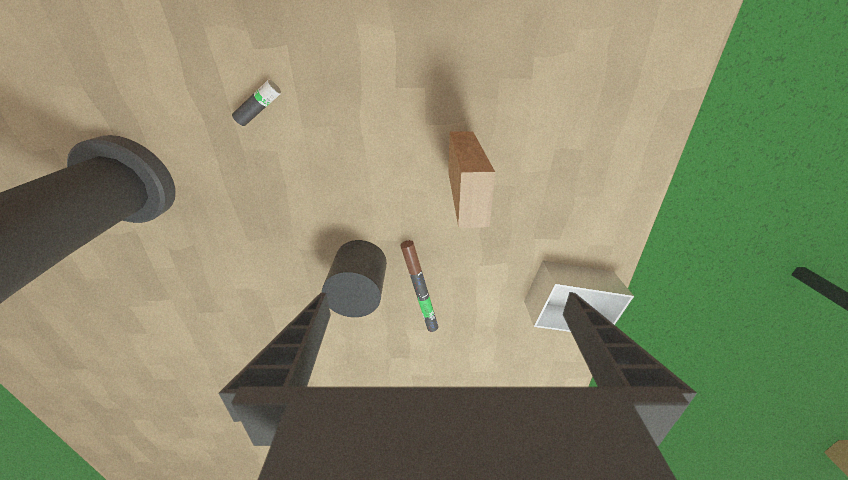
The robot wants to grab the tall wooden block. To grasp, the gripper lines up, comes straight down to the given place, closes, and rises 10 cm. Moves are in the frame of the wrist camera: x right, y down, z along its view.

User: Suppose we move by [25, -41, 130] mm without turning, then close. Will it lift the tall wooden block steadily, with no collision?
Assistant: No

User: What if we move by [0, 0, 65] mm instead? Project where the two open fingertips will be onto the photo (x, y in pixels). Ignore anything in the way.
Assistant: [358, 284] and [521, 284]

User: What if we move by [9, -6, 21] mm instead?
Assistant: [358, 283] and [565, 283]
